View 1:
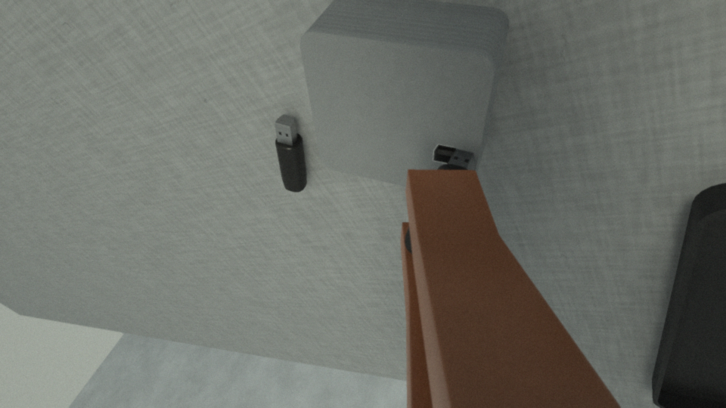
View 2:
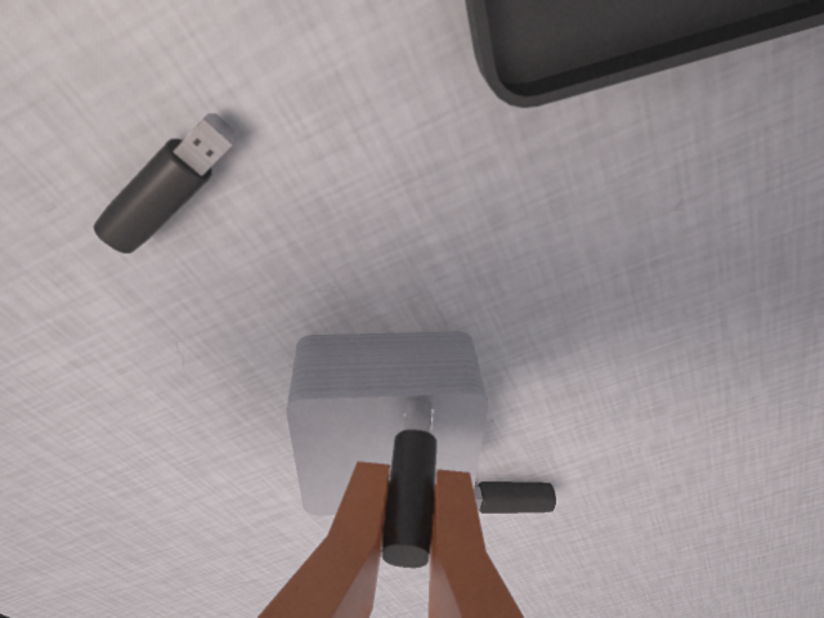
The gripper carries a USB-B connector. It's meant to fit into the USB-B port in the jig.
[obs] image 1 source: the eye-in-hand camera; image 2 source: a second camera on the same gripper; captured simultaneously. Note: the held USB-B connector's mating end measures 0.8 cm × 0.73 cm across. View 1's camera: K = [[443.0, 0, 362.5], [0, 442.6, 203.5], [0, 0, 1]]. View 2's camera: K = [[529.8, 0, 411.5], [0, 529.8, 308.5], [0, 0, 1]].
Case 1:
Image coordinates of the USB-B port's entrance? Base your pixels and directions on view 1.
(446, 154)
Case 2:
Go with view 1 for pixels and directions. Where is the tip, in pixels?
(463, 159)
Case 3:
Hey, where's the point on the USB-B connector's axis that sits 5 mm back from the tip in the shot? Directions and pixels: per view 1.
(460, 167)
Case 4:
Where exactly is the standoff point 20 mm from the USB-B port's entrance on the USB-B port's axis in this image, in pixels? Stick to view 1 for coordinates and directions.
(431, 195)
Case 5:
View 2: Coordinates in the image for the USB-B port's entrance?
(418, 420)
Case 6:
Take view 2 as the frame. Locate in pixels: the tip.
(418, 408)
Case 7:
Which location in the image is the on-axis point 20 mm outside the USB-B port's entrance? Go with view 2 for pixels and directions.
(424, 476)
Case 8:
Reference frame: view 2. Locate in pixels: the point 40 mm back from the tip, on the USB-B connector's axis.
(406, 539)
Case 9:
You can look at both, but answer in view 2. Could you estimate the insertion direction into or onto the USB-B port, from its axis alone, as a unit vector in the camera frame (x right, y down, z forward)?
[-0.07, -0.62, 0.78]
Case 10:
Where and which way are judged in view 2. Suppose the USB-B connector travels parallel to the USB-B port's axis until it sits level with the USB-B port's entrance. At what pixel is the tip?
(418, 406)
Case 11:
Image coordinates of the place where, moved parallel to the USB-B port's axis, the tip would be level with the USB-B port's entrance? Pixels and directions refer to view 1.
(464, 157)
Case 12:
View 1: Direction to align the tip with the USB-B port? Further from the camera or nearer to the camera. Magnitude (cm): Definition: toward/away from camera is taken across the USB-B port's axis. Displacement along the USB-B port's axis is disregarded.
further, 0.11 cm
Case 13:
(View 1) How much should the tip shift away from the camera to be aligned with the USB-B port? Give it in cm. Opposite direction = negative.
+0.11
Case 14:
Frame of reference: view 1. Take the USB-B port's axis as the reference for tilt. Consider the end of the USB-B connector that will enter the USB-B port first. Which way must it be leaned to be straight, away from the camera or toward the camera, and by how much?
Toward the camera, 8.0°
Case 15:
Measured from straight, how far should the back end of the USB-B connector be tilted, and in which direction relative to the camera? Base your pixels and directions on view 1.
8.0°, away from the camera
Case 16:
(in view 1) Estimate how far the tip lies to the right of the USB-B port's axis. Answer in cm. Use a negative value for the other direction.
+0.61
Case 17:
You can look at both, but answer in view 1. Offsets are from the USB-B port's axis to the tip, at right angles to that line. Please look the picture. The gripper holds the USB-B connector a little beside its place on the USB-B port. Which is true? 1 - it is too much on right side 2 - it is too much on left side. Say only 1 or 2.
1
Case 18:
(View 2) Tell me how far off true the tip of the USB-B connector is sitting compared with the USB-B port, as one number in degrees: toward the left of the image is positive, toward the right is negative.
-8.7°
